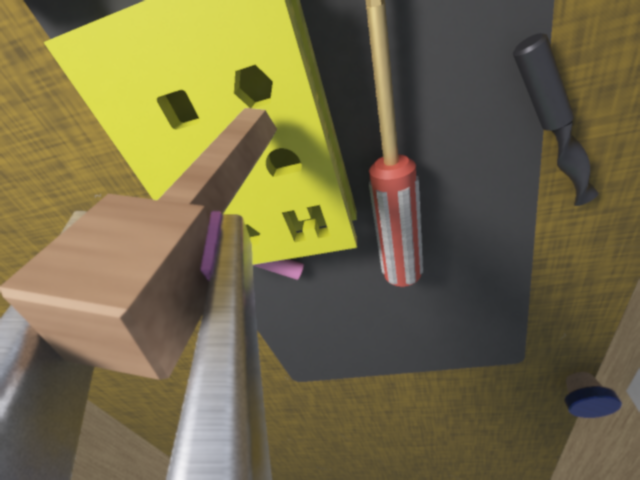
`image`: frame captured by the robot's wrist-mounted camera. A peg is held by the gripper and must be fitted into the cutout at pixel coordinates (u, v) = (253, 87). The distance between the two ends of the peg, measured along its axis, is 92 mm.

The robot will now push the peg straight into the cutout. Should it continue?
Not yet. Tilt the peg's tail end 5 degrees right and 2 degrees toward the top of the picture, pivoting on its leading end. Turn it 18 degrees counterclockwise, as seen from its tail end. Move the peg 2.5 mm left and 11.2 mm toward the top of the picture. Then push it straight in.

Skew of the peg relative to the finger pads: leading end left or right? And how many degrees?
right, 11 degrees

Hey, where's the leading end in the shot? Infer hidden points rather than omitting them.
(257, 125)

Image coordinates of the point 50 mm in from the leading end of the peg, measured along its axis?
(198, 201)

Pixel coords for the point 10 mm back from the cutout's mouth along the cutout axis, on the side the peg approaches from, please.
(246, 95)

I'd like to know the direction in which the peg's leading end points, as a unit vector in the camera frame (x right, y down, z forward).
[0.18, -0.65, 0.73]

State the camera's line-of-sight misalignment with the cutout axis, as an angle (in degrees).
21 degrees

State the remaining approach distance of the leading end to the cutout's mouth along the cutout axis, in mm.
8.4 mm

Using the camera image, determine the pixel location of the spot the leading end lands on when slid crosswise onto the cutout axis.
(247, 94)

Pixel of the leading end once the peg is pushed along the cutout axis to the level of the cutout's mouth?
(262, 117)

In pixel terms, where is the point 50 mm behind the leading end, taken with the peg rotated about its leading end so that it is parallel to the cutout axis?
(214, 196)
